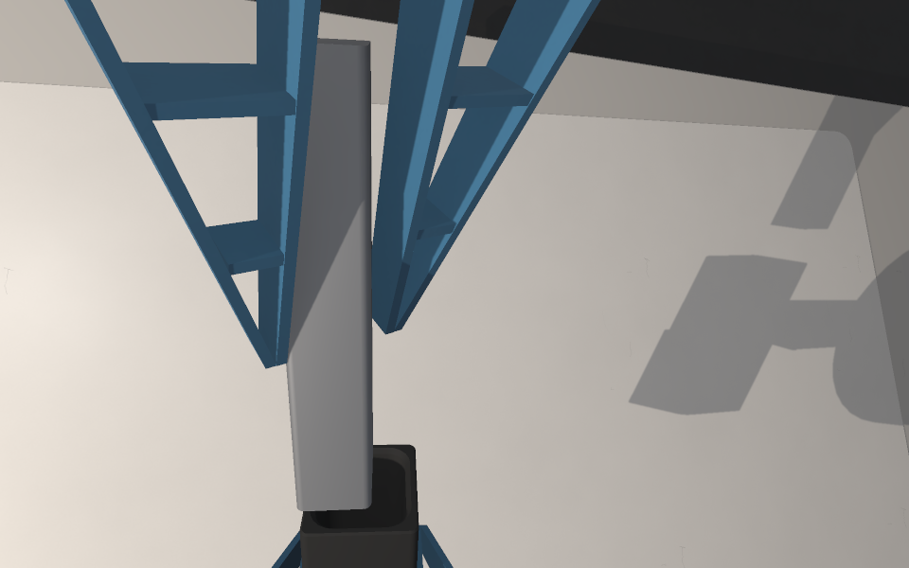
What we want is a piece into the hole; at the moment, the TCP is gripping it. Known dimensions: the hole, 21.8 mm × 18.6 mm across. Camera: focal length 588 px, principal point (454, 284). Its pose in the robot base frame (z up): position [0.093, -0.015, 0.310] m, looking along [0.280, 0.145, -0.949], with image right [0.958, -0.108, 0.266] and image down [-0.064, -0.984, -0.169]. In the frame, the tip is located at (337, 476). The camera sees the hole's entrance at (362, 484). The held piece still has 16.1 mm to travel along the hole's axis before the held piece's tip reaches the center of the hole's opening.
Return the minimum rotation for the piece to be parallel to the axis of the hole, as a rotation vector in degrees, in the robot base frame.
[0, 0, 0]
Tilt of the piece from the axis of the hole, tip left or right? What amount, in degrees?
0°
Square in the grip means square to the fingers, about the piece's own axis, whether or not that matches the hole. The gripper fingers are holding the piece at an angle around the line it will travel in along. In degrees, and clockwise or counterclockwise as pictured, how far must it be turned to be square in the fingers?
31 degrees, counterclockwise
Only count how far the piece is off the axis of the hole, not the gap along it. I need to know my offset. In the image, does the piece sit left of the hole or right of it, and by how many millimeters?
Left of it, 4.9 mm
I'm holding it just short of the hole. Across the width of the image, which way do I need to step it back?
To the right.
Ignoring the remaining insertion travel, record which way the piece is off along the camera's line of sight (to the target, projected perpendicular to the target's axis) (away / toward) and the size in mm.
Toward, 14.8 mm
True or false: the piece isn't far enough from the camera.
True
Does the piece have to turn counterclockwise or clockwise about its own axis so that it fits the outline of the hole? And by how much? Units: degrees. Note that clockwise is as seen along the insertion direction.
1° clockwise
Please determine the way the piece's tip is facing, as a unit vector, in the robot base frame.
[0.01, -0.83, -0.56]
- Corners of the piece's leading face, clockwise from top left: (307, 448), (373, 447), (371, 508), (295, 511)
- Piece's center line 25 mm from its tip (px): (332, 358)
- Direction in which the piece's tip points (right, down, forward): [-0.05, 0.91, 0.41]
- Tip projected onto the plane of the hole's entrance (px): (339, 541)
